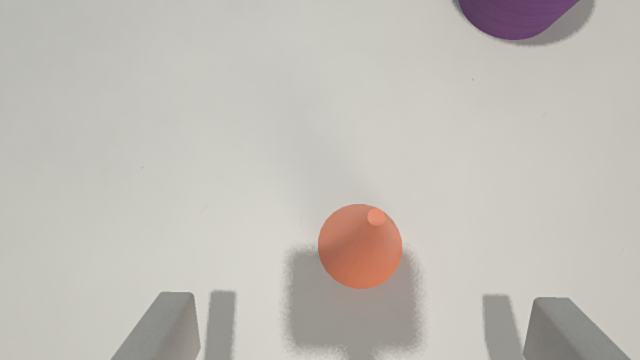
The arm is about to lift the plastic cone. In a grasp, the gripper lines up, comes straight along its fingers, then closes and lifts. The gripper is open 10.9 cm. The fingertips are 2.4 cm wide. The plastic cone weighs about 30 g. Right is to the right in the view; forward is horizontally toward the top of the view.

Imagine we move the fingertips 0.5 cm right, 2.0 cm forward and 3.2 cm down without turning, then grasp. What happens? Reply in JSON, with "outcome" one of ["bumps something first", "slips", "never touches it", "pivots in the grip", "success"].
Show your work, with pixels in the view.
Open fingertips: (239, 267) and (493, 270)
Their height above the table: 1.4 cm
Way in: clear.
The fingers overlap it by 1.6 cm from their tips.
Width at the pads: 2.7 cm
Once gripped, the pads press on it about 20° from head-on.
Weight: about 30 g
Center of mass: (363, 239)
The pads can hold that.
Answer: {"outcome": "success"}

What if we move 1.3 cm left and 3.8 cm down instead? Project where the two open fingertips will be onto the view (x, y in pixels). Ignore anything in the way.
(198, 315) and (450, 319)

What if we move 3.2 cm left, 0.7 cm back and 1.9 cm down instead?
(130, 338) and (417, 343)

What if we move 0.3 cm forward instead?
(199, 312) and (525, 317)
